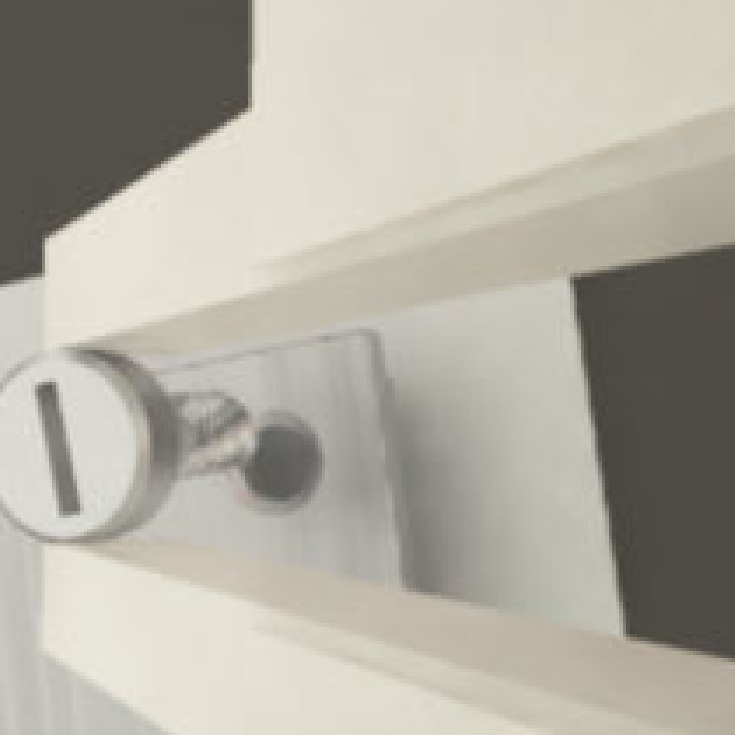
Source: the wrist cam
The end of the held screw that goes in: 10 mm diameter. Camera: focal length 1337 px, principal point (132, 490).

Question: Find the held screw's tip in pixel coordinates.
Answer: (221, 431)
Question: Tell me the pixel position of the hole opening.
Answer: (271, 463)
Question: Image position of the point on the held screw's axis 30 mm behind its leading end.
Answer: (96, 444)
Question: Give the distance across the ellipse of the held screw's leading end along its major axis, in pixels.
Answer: 80 px
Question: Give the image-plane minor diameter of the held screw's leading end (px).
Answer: 72 px
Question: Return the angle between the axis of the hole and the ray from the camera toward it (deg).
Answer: 20.6 degrees
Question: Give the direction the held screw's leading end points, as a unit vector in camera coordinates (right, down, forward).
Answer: [0.48, -0.08, 0.88]
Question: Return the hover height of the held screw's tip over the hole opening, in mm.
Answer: 20.2 mm
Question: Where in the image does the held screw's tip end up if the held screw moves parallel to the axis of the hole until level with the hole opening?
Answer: (280, 438)
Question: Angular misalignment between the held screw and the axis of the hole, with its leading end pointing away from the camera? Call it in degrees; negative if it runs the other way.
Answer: -1.5
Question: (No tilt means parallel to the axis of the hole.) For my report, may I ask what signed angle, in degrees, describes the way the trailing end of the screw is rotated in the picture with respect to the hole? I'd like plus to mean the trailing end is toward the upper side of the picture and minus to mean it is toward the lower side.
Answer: -5.6°
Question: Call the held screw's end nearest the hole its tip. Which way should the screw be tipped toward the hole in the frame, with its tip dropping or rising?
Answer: dropping
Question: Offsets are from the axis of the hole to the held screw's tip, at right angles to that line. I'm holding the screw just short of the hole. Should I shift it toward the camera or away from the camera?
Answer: I should shift it away from the camera.
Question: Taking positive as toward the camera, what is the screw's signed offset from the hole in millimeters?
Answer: +0.8 mm
